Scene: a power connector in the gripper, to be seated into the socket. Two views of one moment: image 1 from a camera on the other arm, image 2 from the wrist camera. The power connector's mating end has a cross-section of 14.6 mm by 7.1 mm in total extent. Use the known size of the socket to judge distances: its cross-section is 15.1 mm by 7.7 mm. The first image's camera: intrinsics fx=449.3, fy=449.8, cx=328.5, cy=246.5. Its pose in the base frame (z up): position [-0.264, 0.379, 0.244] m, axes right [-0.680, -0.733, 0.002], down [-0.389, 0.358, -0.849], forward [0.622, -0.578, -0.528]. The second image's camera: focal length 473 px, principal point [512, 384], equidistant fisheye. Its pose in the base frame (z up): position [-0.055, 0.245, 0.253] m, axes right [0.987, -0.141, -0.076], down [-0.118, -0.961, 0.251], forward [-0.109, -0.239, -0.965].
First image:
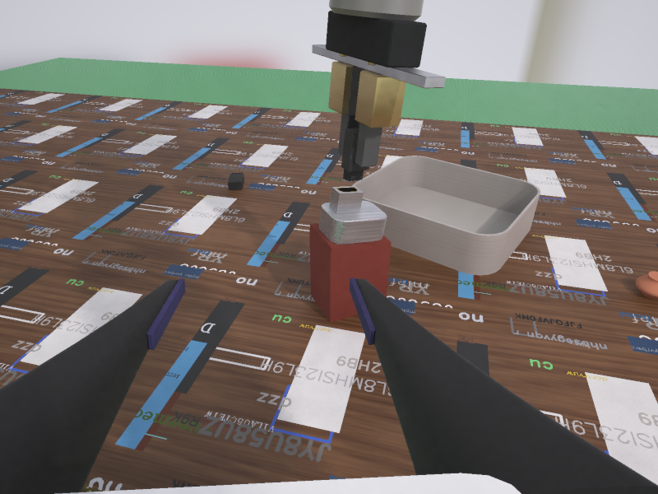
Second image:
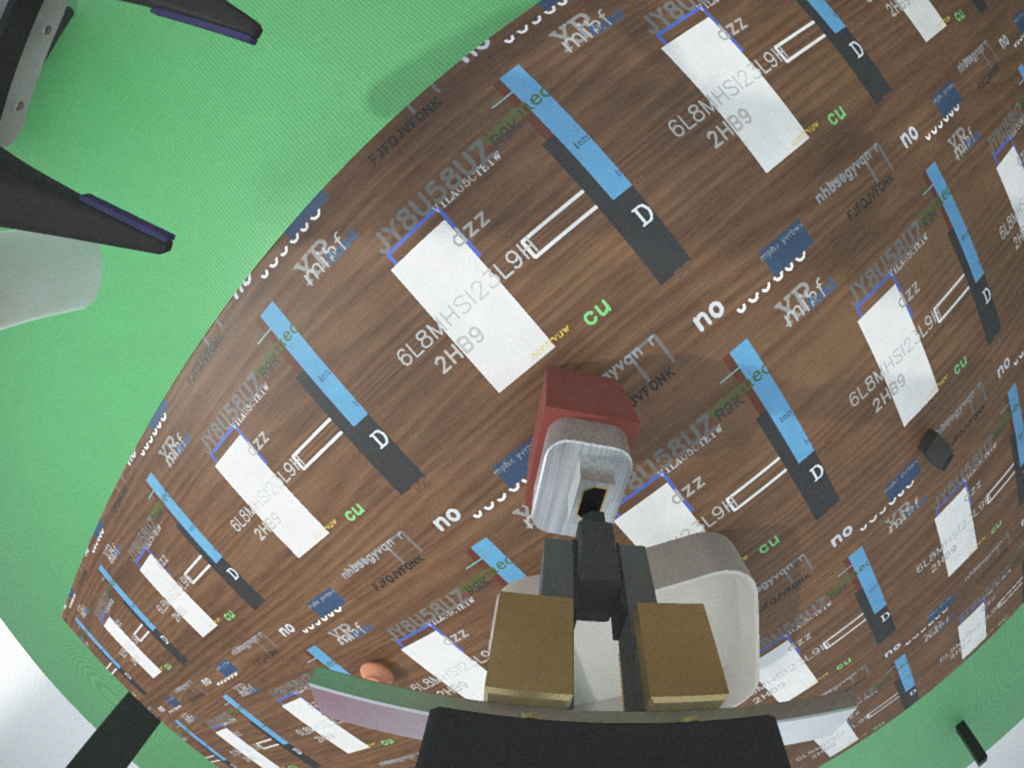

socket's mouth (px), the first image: [347, 189]
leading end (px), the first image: [353, 178]
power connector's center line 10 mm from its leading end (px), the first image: [355, 166]
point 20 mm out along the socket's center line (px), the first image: [352, 163]
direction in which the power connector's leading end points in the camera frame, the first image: [-0.09, 0.87, 0.49]
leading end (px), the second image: [590, 527]
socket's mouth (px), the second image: [591, 504]
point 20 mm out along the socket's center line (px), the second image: [593, 541]
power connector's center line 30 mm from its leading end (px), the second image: [594, 586]
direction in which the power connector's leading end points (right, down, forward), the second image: [0.09, -0.34, 0.94]
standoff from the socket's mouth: 8 mm
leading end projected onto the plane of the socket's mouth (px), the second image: [589, 513]
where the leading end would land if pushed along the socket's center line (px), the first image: [352, 189]
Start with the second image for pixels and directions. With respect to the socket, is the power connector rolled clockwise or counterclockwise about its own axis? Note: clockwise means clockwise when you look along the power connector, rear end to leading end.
counterclockwise
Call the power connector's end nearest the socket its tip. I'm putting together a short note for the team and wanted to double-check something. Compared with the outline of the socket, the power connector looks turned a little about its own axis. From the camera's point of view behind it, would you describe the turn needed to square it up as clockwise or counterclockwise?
Clockwise
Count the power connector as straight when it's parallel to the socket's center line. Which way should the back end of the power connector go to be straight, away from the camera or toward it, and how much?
Away from the camera, 3 degrees.
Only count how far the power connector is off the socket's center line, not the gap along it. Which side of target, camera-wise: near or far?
Far.
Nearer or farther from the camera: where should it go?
nearer
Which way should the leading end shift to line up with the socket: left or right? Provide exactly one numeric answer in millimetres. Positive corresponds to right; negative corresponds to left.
1
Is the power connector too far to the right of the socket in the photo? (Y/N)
N
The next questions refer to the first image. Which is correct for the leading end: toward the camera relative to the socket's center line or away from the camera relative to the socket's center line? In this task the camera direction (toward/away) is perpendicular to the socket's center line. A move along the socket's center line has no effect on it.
away
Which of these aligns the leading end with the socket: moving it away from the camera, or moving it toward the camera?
toward
